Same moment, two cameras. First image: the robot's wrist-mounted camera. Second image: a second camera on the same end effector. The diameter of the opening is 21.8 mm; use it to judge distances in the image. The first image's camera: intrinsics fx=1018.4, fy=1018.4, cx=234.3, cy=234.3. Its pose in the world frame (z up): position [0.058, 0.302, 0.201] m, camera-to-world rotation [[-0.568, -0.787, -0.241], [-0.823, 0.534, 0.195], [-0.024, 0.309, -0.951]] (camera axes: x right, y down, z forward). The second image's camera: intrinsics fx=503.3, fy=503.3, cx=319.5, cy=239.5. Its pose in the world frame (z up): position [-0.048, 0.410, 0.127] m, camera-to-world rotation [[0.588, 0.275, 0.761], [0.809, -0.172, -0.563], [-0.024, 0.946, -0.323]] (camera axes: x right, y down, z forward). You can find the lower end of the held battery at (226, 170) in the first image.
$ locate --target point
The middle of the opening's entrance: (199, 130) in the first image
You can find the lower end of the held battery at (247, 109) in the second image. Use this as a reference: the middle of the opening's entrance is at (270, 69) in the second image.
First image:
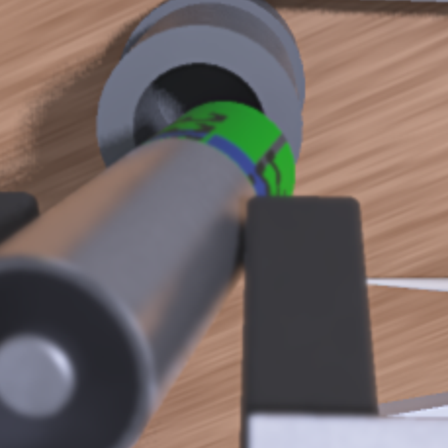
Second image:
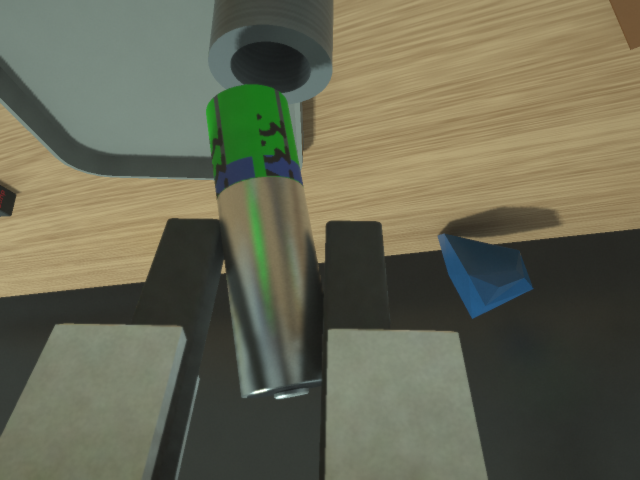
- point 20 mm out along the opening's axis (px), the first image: (191, 159)
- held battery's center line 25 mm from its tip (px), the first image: (180, 219)
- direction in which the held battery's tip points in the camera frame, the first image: [0.23, -0.30, 0.93]
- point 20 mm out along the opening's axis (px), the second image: (266, 134)
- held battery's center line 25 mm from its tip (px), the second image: (261, 197)
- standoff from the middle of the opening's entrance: 15 mm
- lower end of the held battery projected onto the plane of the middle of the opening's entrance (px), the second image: (251, 62)
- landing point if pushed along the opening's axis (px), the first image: (229, 148)
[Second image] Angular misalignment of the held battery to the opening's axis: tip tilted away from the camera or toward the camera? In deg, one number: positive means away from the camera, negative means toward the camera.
2
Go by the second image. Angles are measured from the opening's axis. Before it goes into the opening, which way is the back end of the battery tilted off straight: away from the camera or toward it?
The back end is tilted 2° toward the camera.
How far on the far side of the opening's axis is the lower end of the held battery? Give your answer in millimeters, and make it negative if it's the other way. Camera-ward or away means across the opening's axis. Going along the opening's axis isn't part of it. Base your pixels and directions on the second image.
-2
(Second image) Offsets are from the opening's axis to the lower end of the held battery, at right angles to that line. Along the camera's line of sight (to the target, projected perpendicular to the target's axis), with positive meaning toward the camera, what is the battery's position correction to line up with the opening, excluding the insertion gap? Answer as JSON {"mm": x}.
{"mm": -2}
